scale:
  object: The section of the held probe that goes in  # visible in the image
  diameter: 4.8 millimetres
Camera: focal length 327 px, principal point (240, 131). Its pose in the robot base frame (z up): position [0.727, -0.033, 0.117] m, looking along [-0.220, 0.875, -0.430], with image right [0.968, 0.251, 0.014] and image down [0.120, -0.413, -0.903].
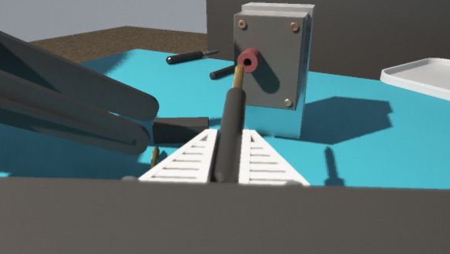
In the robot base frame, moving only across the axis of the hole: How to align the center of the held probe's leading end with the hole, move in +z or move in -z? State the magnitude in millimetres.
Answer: 3.1 mm -z
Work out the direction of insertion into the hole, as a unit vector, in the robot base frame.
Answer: [0.00, 1.00, 0.00]
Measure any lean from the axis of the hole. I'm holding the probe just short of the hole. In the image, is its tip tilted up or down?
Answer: Up
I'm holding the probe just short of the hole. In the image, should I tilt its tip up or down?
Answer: Down
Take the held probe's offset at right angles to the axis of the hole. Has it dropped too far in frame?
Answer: No
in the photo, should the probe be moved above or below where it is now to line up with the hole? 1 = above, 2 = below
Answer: 2
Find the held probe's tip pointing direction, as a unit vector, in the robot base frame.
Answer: [-0.20, 0.97, 0.12]
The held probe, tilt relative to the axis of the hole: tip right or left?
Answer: Left
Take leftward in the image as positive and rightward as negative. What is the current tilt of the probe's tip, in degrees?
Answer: 11.7°
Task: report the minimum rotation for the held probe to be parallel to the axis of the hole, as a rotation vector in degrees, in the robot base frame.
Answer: [-7, 0, -12]
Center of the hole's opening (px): (247, 62)
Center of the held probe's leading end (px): (240, 64)
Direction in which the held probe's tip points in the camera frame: [0.05, -0.54, 0.84]
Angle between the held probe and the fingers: 0.0°
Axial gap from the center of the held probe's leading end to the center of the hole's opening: 16.8 mm
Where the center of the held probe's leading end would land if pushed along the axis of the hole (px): (247, 57)
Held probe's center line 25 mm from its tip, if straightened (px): (227, 75)
